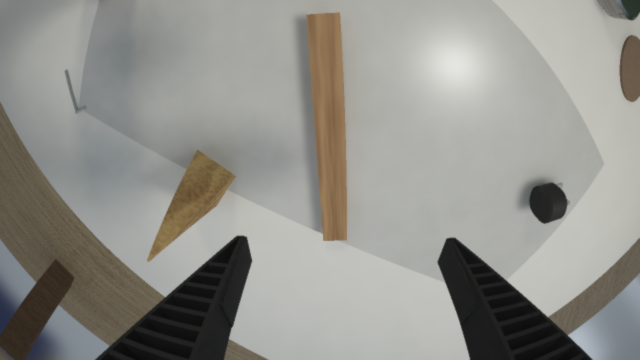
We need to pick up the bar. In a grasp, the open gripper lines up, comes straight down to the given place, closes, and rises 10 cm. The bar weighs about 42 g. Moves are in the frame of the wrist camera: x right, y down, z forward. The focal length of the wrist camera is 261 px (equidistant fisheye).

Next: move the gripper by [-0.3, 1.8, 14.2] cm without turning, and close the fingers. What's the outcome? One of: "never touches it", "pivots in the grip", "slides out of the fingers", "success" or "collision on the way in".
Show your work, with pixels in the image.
Open fingertips: [285, 229] and [372, 231]
Their height above the table: 0.8 cm
Way in: clear.
The fingers overlap it by 0.8 cm from their tips.
Width at the pads: 2.2 cm
Once gripped, the pads press on it head-on.
Weight: about 42 g
Center of mass: [330, 140], 9.2 cm horizontally from the middle of where it's gripped
The pads can hold that.
Answer: success

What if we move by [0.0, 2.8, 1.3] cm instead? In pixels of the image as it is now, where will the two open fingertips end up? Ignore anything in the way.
[259, 295] and [425, 295]

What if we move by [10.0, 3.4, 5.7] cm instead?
[421, 271] and [512, 261]

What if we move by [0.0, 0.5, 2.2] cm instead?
[261, 246] and [422, 248]

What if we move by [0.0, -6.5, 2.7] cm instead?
[263, 112] and [419, 116]

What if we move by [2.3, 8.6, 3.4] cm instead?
[308, 358] and [432, 352]

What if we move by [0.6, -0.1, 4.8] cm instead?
[280, 227] and [416, 228]

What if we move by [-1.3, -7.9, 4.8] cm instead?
[251, 101] and [386, 103]

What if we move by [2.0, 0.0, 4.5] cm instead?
[303, 230] and [438, 230]
